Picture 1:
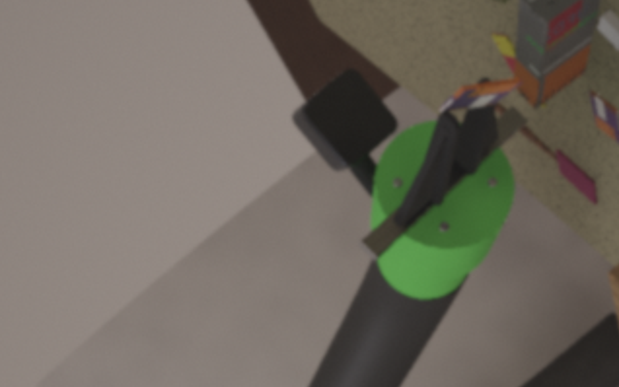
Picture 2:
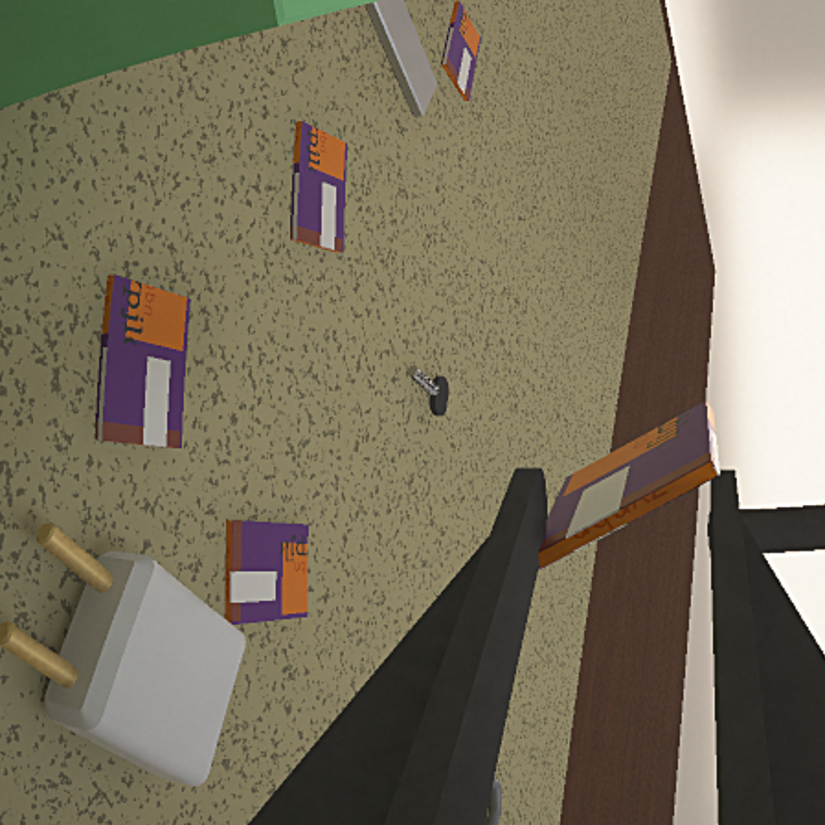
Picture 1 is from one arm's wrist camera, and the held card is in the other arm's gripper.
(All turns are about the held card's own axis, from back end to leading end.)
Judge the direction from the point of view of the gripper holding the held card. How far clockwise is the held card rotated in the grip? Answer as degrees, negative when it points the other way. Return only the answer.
-29
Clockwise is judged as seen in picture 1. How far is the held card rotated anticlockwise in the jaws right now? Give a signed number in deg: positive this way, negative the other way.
-29
